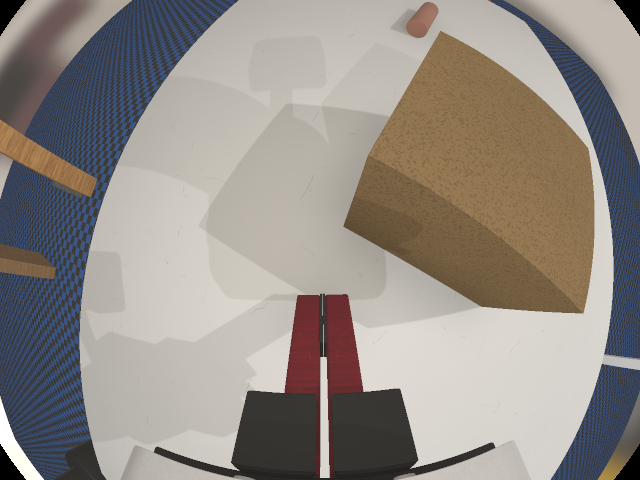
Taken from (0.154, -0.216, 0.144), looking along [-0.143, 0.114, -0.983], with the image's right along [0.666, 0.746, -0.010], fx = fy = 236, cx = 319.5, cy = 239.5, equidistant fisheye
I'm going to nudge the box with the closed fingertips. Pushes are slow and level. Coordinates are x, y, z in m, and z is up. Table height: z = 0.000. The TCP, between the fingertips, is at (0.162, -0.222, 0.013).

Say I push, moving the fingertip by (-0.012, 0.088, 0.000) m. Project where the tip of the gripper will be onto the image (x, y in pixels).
(413, 188)

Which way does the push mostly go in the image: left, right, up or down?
up

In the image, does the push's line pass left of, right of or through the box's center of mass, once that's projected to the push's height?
Left of it

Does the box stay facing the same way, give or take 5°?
No
